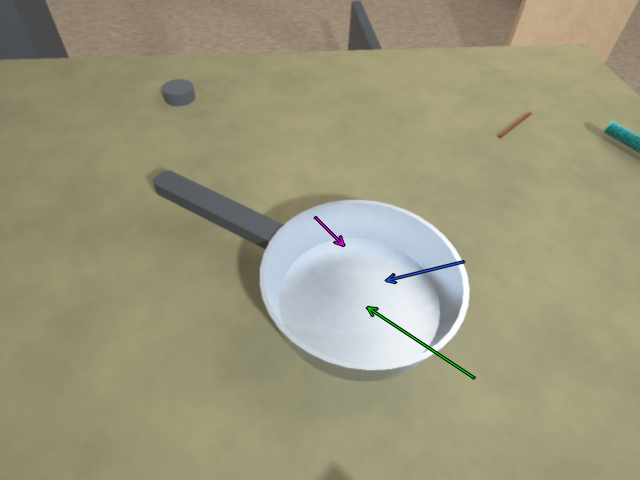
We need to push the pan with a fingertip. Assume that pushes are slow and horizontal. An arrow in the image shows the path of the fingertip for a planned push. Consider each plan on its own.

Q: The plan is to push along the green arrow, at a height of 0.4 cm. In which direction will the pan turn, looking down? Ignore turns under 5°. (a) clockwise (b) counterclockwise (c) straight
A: c

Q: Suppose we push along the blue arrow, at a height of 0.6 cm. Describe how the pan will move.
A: It slides along with almost no turn.
